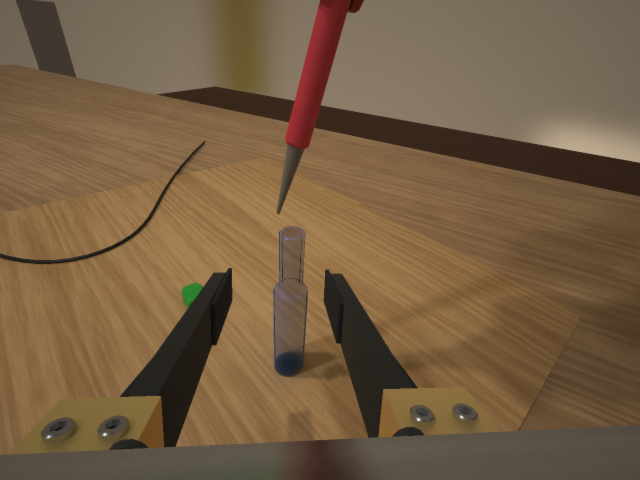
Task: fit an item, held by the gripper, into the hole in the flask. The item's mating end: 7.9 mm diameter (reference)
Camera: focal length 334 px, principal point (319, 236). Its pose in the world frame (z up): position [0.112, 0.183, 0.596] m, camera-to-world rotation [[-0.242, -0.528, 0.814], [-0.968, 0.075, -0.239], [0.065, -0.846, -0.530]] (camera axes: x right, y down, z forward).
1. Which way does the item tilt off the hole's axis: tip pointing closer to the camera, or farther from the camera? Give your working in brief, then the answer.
If it were straight, the item would be seen about 62° from end-on
It's seen about 68° from end-on
Its top leans 68 - 62 = 6° farther from the camera, so its tip points closer to the camera
Final answer: Closer

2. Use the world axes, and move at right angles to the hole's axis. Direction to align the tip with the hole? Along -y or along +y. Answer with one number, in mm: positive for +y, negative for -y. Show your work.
Move right ≈ 7.1 mm, along [-0.17, -0.99, 0.00]
Move farther from the camera ≈ 1.8 mm, along [0.99, -0.17, 0.00]
y: 7.1 × -0.99 + 1.8 × -0.17 = -7.3 mm
Final answer: -7.3

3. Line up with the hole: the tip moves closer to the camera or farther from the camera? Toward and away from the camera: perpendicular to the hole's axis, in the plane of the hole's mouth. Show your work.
Tip at (277, 213), hole at (292, 232)
Gap along the axis ≈ 11.6 mm
Pushed straight in, it lands at (277, 234)
Its miss has a component of 1.9 px closer to the camera
Scale that way ≈ 1.05 px/mm
Offset = 1.9 / 1.05 = 1.8 mm
Final answer: Farther

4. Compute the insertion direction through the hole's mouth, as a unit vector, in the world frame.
[0.00, 0.00, -1.00]

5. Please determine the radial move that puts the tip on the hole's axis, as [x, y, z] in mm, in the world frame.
[0.6, -7.3, 0.0]

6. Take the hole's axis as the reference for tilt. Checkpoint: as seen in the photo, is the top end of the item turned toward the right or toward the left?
right

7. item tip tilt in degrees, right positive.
-14
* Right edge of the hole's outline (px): (301, 232)
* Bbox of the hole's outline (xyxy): [282, 227, 301, 237]
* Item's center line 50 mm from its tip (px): (306, 106)
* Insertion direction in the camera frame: [-0.06, 0.85, 0.53]
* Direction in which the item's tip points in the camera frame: [-0.29, 0.87, 0.40]
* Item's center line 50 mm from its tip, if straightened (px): (277, 102)
